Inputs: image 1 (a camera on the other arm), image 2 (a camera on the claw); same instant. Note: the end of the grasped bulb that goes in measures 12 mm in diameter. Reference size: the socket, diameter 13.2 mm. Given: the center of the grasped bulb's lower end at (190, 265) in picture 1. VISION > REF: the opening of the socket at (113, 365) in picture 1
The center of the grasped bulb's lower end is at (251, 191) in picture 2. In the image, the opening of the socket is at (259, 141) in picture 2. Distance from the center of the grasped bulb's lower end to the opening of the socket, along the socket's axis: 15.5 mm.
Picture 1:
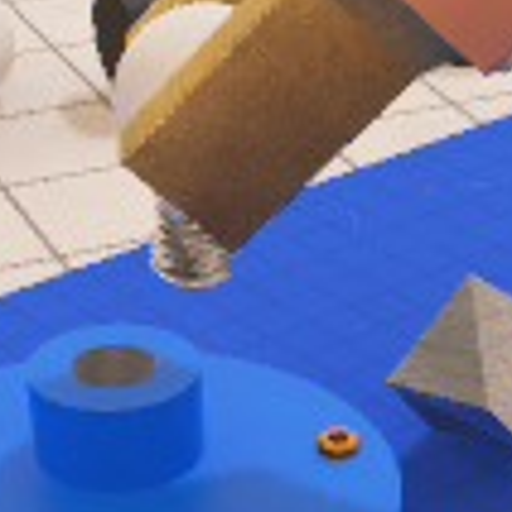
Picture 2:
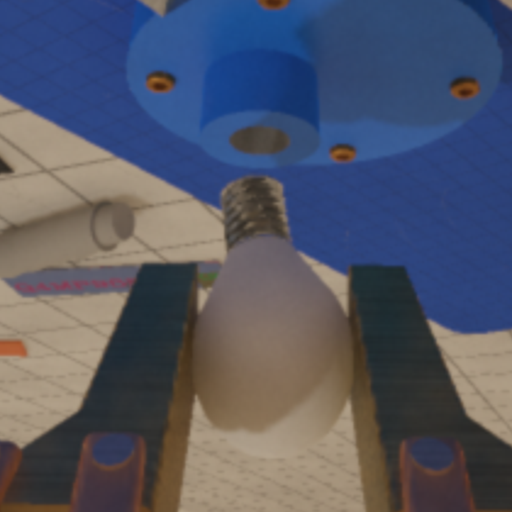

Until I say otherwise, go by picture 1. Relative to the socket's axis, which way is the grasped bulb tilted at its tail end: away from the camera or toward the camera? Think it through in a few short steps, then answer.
If it were straight, the grasped bulb would be seen about 63° from end-on
It's seen about 55° from end-on
Its tail end leans 63 - 55 = 8° toward the camera, so its leading end points away from the camera
=> Toward
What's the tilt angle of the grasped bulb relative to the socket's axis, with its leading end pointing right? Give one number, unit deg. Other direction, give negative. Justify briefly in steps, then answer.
Leading end at (190, 265)
30 mm back along its center line: (211, 83)
If it were straight, that would be at (180, 67)
The difference has a component of 29.1 px right
At about 7.45 px/mm, that's 29.1 / 7.45 = 3.9 mm
Its tail end leans asin(3.9 / 30) = 7° that way, so its leading end points left
=> -7
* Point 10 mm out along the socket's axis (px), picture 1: (108, 306)
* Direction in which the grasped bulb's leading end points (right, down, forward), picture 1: [-0.16, 0.70, 0.69]
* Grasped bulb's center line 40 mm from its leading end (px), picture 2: (285, 451)
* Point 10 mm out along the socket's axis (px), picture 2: (258, 188)
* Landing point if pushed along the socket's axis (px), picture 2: (253, 112)
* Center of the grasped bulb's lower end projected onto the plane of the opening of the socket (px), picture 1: (195, 359)
